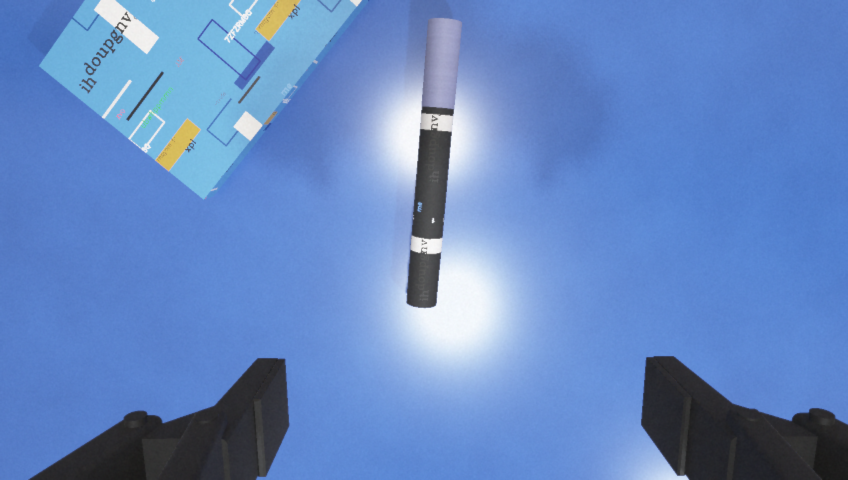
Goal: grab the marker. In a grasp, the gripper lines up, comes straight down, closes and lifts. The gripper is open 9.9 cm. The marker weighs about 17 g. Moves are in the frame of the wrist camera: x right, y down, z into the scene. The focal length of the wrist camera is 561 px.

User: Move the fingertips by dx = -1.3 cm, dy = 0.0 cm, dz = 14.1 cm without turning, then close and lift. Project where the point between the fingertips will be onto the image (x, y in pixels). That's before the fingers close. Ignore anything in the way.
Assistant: (420, 320)

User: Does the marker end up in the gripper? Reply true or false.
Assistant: false

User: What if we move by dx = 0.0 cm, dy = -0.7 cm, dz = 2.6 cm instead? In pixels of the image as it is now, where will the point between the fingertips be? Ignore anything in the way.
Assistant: (459, 347)

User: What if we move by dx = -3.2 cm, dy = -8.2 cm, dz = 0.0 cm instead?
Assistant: (349, 97)

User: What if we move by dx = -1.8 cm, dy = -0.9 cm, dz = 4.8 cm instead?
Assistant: (405, 330)

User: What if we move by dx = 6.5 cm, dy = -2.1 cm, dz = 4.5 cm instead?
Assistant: (636, 300)

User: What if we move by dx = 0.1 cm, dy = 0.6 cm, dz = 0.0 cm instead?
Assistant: (468, 414)

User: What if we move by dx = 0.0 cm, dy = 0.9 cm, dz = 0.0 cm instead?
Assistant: (464, 422)

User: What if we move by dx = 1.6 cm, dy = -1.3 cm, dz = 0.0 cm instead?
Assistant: (521, 344)
